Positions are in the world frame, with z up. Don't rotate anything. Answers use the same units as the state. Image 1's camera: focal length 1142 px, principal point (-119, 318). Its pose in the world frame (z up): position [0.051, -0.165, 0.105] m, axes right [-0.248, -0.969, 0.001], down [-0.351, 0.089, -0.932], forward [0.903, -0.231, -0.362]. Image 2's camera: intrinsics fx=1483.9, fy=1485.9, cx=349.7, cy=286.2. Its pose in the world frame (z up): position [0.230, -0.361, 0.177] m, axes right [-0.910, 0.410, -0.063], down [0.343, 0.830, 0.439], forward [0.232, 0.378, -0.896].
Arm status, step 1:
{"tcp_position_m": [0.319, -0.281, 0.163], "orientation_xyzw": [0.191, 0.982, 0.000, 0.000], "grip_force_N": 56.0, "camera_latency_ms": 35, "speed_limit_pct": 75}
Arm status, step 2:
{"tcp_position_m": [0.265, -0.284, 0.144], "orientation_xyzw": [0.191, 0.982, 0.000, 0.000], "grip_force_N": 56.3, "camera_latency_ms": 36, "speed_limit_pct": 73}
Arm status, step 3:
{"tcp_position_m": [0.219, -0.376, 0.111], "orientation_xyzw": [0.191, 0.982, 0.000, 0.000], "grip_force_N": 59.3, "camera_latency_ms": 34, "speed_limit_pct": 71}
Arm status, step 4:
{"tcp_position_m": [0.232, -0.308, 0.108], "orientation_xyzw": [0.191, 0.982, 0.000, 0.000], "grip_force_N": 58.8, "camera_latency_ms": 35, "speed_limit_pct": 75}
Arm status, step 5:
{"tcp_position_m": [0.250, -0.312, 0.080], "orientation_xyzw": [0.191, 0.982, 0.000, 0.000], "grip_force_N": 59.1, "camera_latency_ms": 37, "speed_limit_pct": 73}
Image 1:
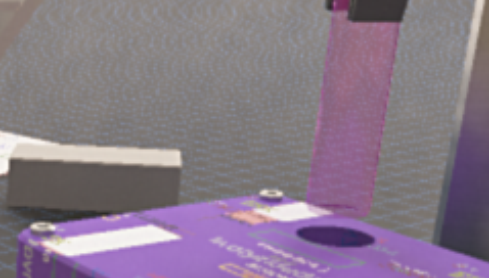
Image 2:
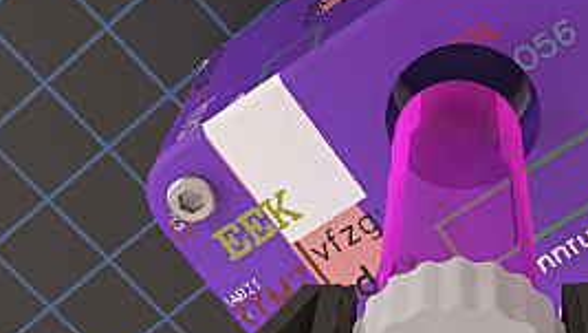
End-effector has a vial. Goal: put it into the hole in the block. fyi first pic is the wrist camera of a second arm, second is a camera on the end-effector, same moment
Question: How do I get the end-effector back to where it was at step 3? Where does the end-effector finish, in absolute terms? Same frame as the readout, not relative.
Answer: [0.219, -0.376, 0.111]
